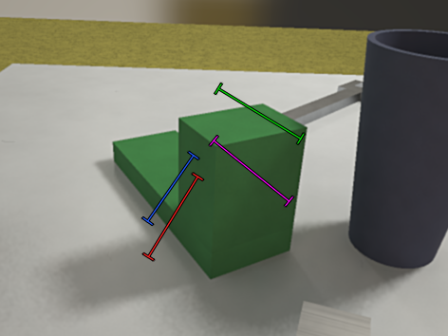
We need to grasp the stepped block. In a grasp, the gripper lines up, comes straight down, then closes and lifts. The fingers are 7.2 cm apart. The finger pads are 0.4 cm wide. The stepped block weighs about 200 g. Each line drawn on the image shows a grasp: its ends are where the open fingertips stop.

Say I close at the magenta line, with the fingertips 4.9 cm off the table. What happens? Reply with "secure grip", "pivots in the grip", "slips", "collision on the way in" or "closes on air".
secure grip
